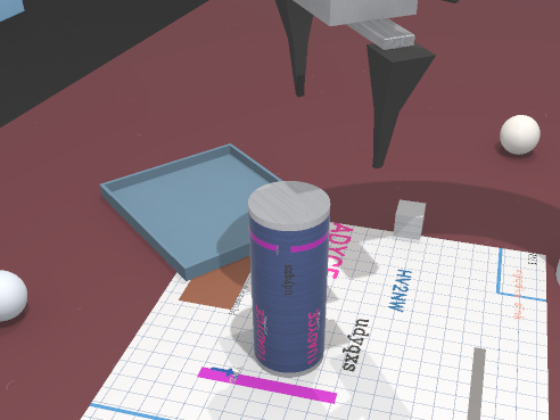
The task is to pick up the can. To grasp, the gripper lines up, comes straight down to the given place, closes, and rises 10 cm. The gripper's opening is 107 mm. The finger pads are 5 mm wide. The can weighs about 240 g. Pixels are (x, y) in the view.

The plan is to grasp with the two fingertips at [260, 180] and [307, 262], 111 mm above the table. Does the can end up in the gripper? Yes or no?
Yes
